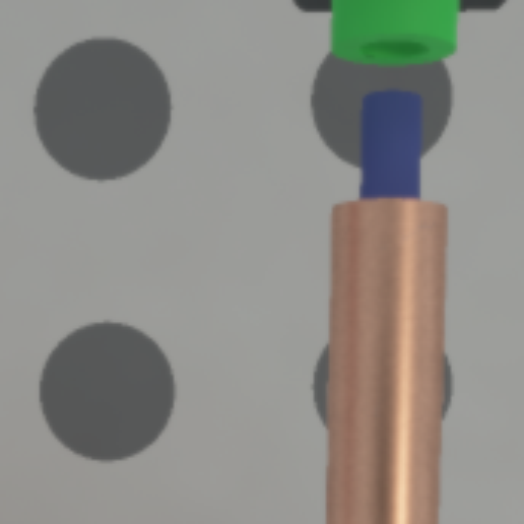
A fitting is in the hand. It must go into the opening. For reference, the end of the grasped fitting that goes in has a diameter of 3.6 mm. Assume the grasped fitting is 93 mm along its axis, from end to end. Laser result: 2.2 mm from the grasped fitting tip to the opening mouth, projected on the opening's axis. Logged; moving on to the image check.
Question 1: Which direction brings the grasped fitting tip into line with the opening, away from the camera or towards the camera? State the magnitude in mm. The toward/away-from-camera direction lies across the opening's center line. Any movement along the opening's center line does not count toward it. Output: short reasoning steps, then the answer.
Tip at (392, 97), opening at (393, 49)
Gap along the axis ≈ 2.2 mm
Pushed straight in, it lands at (393, 59)
Its miss has a component of 9.4 px away from the camera
Scale that way ≈ 4.23 px/mm
Offset = 9.4 / 4.23 = 2.2 mm
Answer: Towards, 2.2 mm
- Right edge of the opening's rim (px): (428, 49)
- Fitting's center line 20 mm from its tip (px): (384, 435)
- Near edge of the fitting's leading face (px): (392, 90)
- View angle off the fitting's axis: 77 deg
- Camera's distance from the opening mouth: 10.5 cm
